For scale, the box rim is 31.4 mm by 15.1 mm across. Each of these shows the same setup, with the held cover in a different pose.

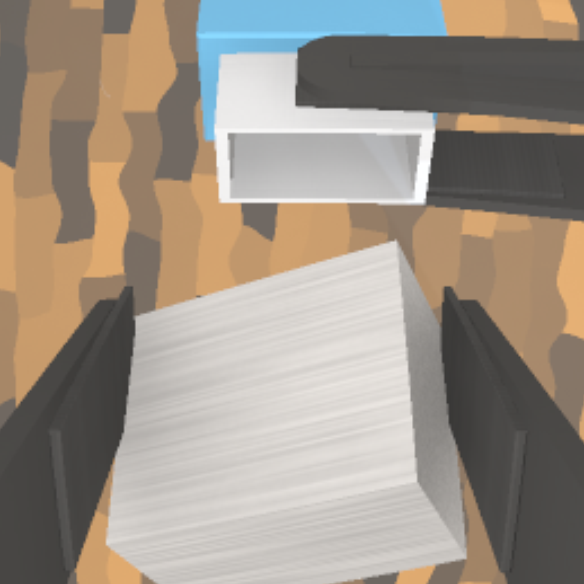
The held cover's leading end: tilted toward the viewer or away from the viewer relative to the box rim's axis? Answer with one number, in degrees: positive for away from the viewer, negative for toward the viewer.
1

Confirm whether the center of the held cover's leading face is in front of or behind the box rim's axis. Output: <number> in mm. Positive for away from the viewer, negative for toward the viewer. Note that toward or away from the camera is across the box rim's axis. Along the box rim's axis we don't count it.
0

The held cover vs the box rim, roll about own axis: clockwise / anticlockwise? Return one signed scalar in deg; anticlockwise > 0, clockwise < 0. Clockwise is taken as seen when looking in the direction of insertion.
24
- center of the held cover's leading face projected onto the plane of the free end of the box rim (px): (289, 166)
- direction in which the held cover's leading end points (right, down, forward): [0.01, -0.81, 0.59]

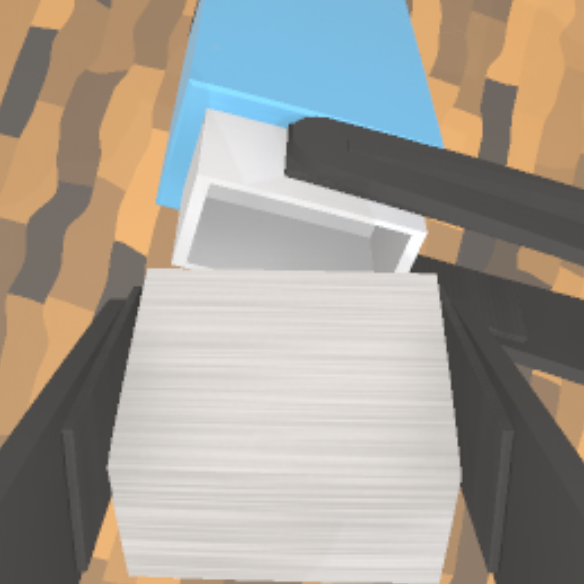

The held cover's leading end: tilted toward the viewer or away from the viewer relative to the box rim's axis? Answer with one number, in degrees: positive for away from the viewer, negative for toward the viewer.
-1

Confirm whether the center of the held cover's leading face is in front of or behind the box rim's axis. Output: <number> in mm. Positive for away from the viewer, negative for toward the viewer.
4

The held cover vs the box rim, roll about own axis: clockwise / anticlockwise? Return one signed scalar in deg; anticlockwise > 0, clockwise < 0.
17
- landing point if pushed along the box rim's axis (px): (291, 274)
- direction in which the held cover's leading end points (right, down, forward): [0.04, -0.70, 0.72]

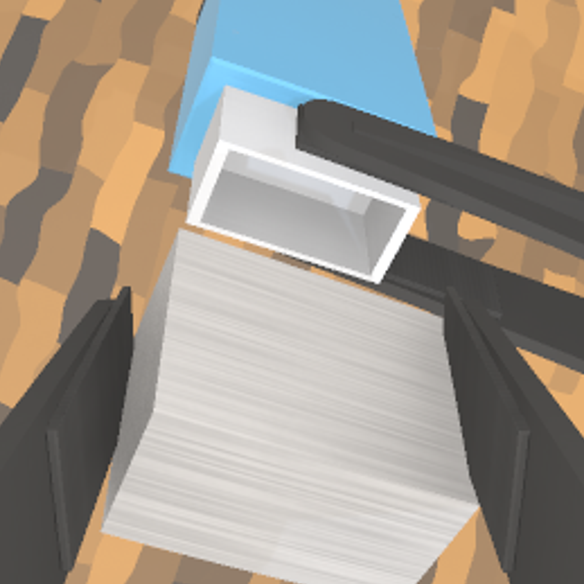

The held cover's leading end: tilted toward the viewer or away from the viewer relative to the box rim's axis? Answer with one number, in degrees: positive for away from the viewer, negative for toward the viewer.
1

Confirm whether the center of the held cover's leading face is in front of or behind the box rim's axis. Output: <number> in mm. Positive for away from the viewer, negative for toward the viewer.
1

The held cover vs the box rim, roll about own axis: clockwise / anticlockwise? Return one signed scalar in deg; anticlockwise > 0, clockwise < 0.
-1
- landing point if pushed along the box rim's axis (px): (285, 221)
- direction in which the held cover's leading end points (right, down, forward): [0.00, -0.65, 0.76]

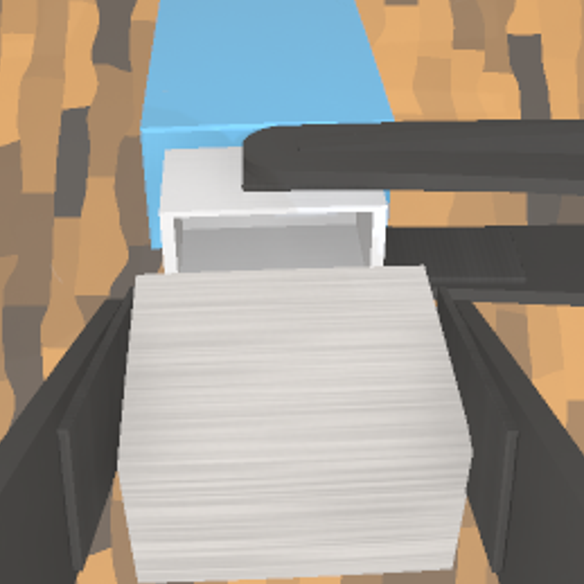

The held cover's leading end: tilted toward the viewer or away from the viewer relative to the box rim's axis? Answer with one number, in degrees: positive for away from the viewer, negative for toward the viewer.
0

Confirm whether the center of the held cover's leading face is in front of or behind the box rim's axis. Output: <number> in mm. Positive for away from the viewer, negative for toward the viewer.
0

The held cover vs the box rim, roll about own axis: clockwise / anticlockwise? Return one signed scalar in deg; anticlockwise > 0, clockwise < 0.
0
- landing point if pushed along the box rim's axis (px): (275, 253)
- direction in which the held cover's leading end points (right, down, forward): [-0.05, -0.66, 0.75]

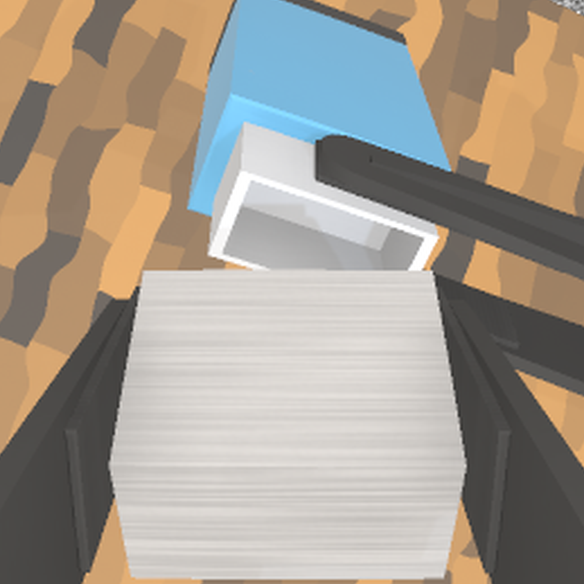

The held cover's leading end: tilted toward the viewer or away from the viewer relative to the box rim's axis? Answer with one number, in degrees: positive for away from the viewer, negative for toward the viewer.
-5

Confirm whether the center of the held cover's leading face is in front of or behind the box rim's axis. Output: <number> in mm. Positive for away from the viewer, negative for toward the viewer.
-2

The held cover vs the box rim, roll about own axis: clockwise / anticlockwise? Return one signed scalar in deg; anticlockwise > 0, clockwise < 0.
21
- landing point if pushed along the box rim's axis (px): (286, 233)
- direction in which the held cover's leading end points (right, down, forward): [0.01, -0.68, 0.73]

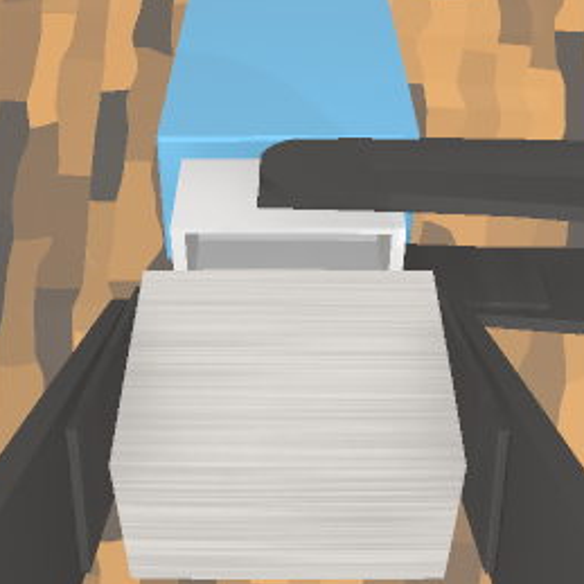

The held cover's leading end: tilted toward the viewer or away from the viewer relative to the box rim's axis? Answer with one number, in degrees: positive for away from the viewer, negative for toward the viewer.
0

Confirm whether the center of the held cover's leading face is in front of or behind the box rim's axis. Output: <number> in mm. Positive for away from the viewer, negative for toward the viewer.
0

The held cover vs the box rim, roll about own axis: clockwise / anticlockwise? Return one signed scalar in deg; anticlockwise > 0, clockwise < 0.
0
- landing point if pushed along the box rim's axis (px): (288, 273)
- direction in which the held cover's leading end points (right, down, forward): [0.01, -0.68, 0.73]

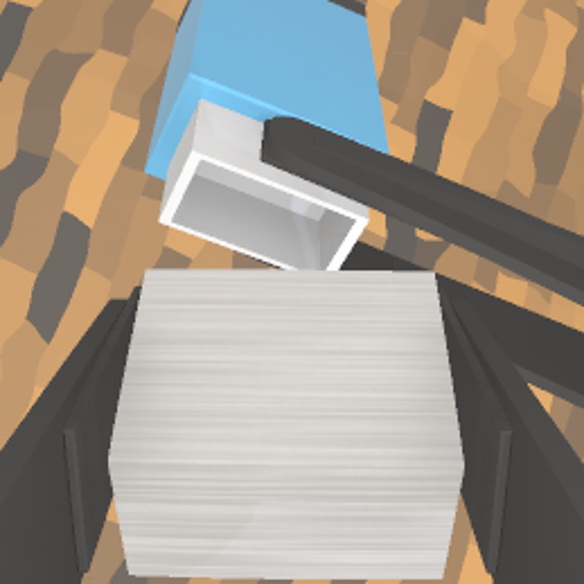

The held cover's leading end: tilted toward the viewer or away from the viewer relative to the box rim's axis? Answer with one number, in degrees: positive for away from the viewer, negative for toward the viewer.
0

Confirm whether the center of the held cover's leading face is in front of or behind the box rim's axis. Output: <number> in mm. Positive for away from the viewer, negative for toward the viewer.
-10

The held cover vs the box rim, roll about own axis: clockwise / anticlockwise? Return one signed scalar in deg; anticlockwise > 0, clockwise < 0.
25
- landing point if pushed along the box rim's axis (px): (289, 170)
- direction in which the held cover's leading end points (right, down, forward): [0.02, -0.67, 0.74]

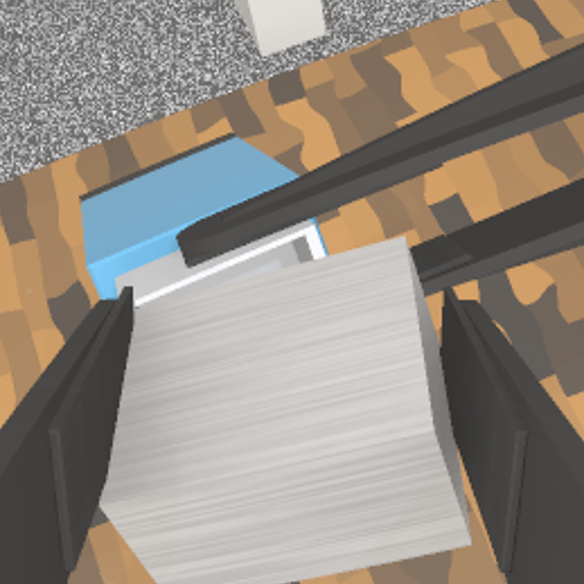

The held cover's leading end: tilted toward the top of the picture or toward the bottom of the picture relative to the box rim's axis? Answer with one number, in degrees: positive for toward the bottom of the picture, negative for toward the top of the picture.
-23

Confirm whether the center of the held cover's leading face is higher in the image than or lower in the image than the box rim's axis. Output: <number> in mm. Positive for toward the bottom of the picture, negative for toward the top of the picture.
-4

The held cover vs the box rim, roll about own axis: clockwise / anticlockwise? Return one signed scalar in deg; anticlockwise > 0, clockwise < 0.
1
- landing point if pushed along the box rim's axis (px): (256, 282)
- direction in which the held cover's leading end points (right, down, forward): [0.01, -0.68, 0.73]
